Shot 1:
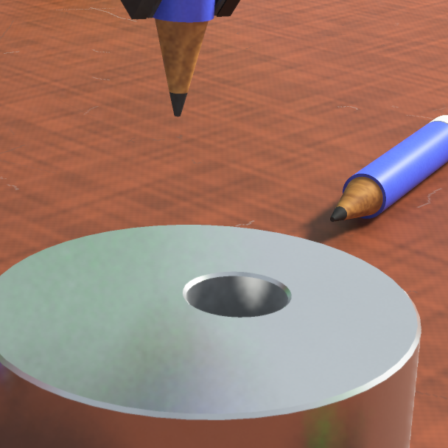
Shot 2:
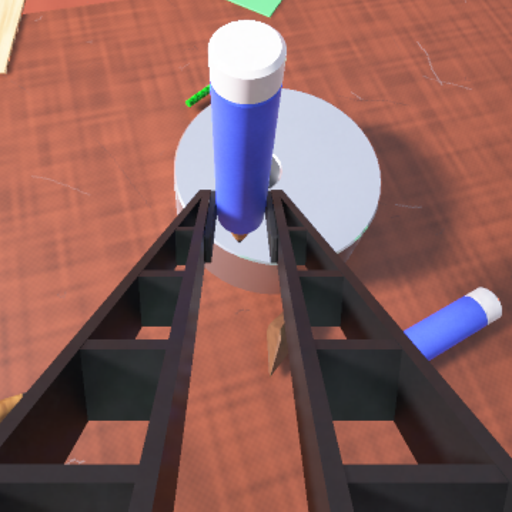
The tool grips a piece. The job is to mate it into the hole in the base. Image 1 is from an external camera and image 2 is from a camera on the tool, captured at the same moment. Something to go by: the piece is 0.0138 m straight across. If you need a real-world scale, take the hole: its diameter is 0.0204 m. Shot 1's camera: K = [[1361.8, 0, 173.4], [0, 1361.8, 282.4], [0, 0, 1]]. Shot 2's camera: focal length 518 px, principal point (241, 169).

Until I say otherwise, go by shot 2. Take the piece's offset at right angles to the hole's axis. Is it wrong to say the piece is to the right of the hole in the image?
Yes
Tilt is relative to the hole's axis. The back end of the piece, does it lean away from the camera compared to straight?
No
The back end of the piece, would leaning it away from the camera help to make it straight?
Yes
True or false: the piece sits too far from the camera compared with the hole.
False
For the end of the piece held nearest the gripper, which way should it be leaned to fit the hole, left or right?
right
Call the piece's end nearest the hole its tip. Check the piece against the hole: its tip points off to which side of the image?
Right
